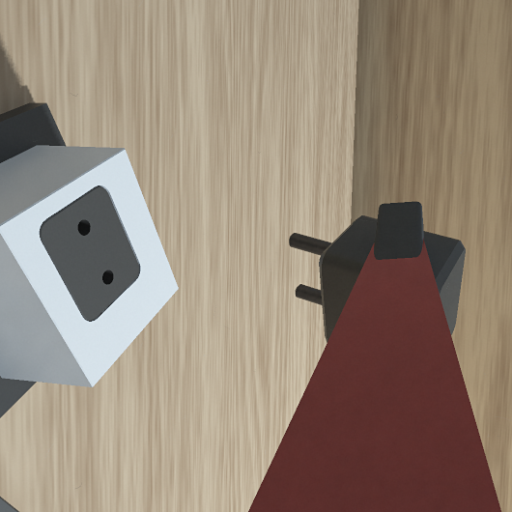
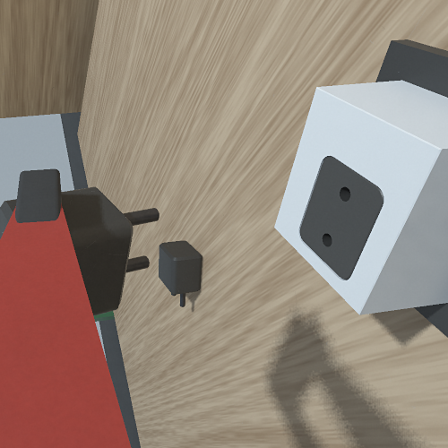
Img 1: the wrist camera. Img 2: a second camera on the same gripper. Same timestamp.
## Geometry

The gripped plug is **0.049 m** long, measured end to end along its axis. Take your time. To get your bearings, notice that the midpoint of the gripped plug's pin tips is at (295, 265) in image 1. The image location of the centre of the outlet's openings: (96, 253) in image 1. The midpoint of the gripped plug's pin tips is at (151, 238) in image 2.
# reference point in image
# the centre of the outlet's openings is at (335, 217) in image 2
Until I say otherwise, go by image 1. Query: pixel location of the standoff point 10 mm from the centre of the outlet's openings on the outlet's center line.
(125, 255)

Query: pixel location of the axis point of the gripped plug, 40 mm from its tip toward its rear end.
(419, 303)

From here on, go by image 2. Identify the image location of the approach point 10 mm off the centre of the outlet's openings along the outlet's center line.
(308, 220)

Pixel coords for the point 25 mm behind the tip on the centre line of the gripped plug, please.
(82, 253)

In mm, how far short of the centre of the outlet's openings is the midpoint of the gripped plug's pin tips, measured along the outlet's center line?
65.8 mm

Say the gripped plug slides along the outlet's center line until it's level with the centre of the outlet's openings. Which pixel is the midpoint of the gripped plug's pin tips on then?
(335, 217)

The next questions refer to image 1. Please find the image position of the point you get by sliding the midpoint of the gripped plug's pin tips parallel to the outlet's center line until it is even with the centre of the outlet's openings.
(96, 253)

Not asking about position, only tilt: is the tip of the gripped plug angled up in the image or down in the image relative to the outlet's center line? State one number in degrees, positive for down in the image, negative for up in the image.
-12

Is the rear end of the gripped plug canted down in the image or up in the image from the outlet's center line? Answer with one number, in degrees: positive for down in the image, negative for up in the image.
12

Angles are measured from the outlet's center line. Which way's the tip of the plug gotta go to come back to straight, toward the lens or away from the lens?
Toward

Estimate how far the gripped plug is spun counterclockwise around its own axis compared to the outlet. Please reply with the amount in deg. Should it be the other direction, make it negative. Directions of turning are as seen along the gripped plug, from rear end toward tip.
0

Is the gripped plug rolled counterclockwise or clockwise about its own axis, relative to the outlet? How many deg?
0 degrees
